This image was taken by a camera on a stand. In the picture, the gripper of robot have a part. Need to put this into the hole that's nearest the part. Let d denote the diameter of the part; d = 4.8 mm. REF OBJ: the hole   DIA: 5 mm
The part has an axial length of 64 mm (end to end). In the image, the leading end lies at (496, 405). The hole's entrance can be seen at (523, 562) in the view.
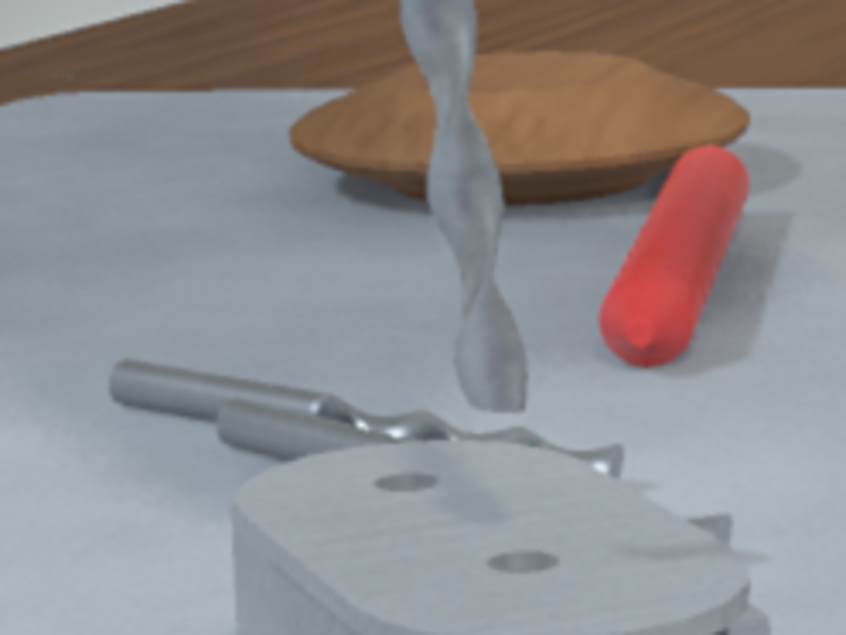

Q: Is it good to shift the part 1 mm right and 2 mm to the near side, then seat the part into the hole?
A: No. That move goes the wrong way. Tilt the part's back end 6° right and 6° to the far side, pivoting on its leading end. Shift the part 1 mm right and 2 mm to the far side. Then push it straight in.
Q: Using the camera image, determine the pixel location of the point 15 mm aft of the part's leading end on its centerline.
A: (464, 190)
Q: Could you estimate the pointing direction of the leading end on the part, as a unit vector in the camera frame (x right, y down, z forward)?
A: [0.14, 0.95, 0.26]
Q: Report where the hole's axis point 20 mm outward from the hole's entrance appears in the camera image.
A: (512, 270)
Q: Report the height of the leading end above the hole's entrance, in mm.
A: 11
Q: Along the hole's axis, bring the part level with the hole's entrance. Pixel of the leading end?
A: (503, 571)
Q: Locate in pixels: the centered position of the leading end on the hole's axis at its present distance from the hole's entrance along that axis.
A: (516, 397)
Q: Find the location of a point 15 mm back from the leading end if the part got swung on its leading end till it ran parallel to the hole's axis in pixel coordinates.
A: (488, 182)
